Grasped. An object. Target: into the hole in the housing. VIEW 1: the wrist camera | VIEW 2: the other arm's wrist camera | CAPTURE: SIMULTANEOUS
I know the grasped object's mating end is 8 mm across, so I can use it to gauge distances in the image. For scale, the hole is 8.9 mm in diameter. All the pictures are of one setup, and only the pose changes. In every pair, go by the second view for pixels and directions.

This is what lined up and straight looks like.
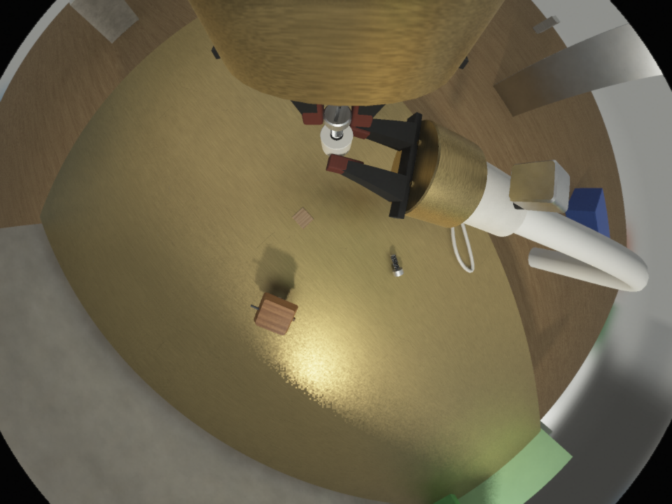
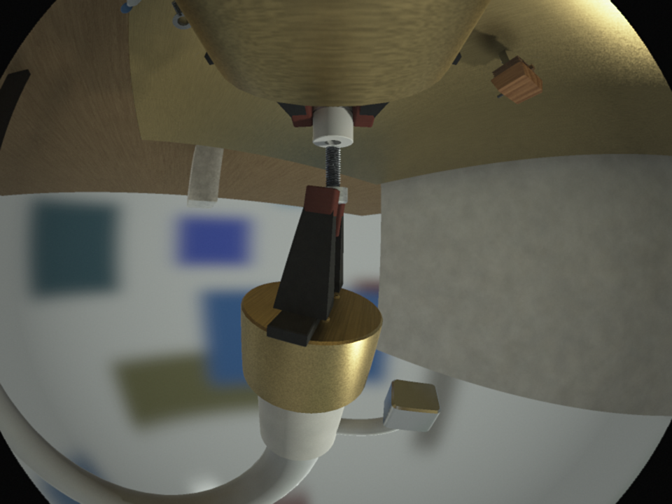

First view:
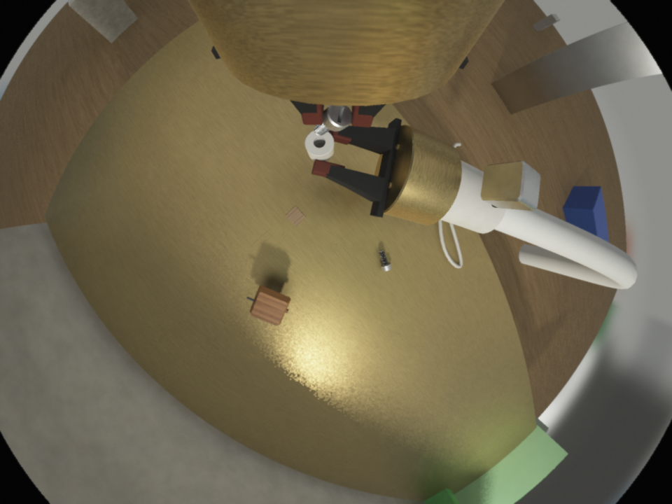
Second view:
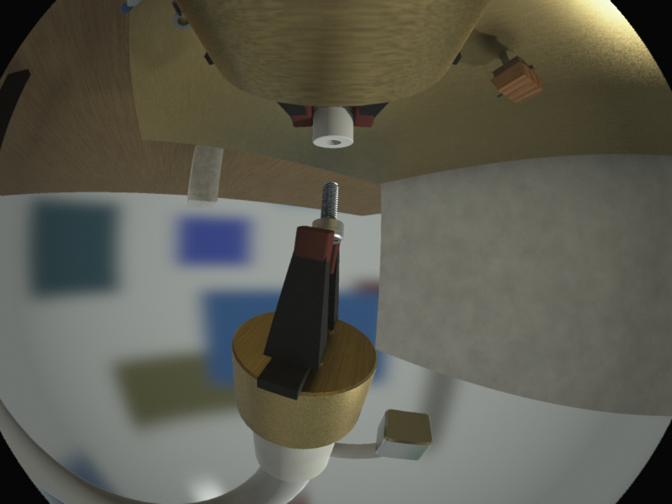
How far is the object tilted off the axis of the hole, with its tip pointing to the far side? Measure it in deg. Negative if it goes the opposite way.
+25

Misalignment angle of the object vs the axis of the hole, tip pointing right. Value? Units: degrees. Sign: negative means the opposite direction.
+3

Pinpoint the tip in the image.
[330, 185]
